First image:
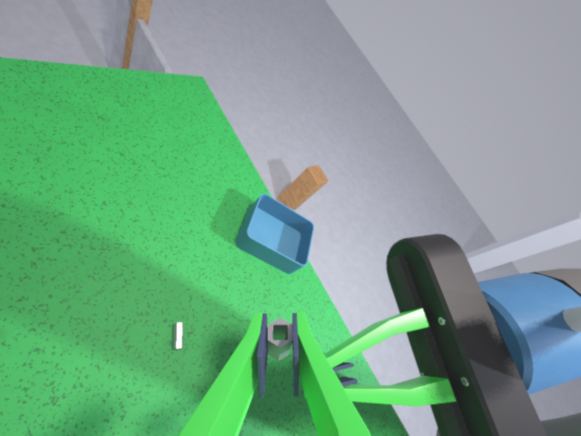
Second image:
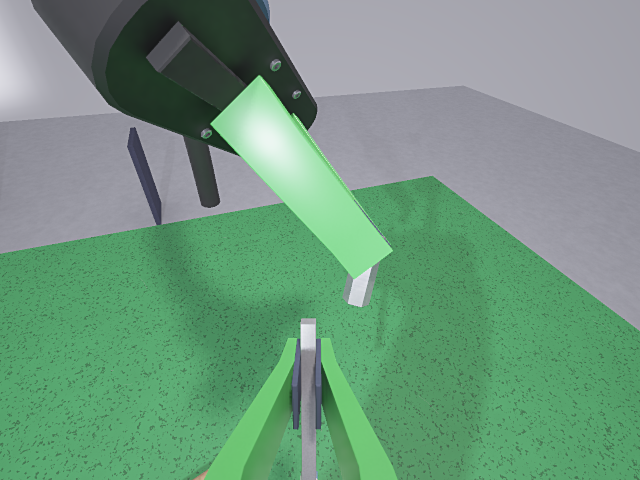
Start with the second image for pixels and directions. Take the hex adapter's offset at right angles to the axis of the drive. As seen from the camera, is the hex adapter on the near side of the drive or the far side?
far
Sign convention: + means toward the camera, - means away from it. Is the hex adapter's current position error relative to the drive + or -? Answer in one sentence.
The error is -.
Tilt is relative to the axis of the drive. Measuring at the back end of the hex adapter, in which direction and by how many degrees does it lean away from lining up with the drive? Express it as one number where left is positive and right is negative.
-12°
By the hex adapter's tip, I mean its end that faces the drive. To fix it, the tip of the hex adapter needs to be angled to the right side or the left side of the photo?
It needs to be angled to the right side.
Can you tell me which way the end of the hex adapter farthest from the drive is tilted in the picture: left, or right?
Right
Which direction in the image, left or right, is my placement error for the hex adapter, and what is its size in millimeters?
Right, 21.0 mm
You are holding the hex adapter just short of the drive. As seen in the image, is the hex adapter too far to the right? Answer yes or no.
Yes
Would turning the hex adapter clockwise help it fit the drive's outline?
No.
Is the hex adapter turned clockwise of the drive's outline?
Yes.
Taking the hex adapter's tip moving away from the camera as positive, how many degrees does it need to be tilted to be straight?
-5°
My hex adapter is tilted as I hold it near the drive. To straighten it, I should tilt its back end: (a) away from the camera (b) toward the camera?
a
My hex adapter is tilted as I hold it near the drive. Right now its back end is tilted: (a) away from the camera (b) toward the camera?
b
